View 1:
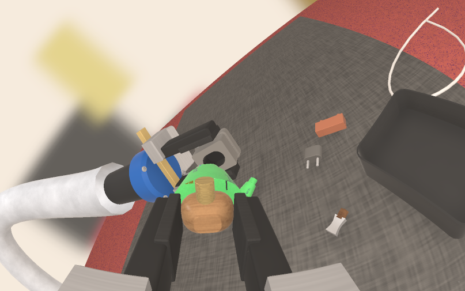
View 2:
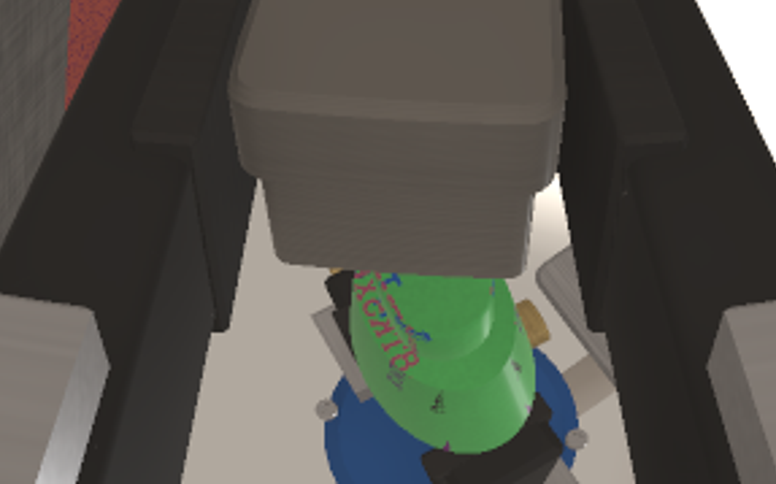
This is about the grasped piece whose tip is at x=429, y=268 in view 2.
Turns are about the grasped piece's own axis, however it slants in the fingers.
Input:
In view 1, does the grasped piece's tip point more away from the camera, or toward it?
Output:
away
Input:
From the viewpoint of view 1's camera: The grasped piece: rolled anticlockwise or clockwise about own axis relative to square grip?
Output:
anticlockwise
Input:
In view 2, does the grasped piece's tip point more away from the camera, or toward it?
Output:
toward
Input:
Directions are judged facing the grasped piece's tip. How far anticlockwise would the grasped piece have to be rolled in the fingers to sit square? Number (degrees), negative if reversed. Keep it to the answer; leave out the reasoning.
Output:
4
